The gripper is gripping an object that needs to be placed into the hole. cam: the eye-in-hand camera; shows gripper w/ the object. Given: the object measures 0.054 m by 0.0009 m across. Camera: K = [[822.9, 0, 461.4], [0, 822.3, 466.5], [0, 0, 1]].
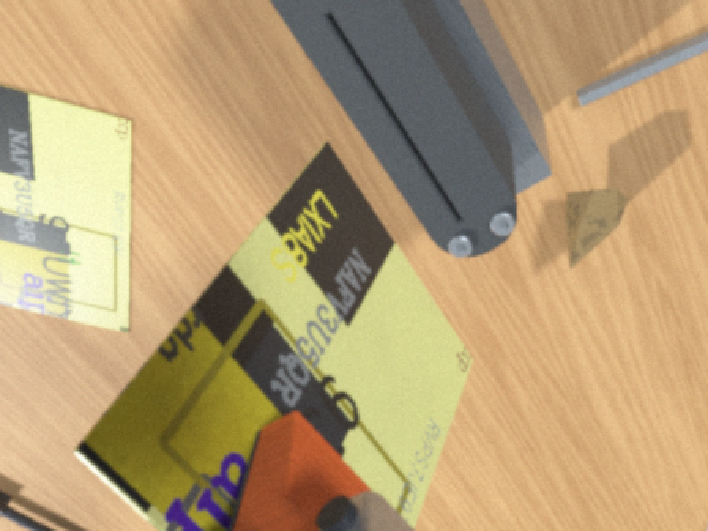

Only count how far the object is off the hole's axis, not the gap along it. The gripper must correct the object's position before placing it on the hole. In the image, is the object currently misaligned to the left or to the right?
To the right
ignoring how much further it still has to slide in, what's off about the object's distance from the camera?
it's too far
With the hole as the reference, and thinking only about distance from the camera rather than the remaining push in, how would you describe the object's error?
Further from the camera than the target
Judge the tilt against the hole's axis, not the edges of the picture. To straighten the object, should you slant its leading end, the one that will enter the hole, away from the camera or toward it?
away
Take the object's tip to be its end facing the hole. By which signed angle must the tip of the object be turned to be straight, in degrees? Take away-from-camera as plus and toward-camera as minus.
+3°
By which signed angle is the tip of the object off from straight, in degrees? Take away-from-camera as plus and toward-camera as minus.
-3°
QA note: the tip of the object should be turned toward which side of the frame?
Left
